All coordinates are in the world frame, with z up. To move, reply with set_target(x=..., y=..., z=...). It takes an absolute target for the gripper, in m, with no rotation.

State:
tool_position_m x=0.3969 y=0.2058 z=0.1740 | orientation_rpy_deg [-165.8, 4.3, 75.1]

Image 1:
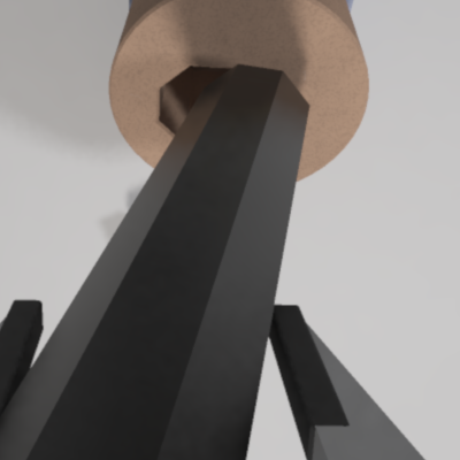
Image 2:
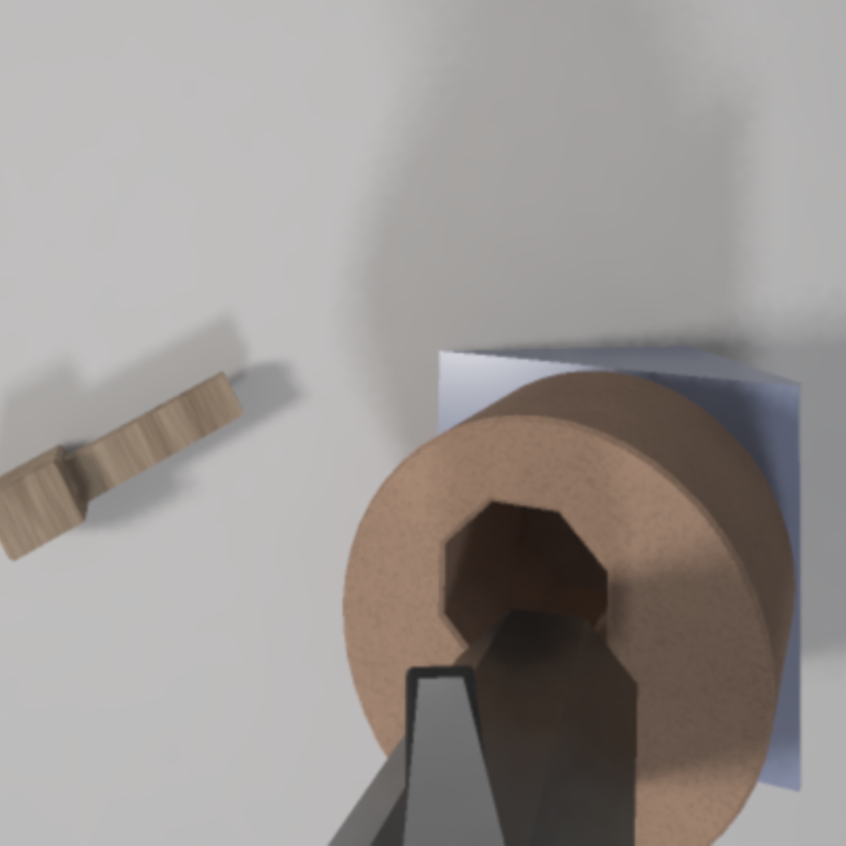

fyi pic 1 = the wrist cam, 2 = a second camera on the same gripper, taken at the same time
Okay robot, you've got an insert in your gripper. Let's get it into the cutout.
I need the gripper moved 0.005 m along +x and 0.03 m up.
set_target(x=0.4019, y=0.2058, z=0.2040)
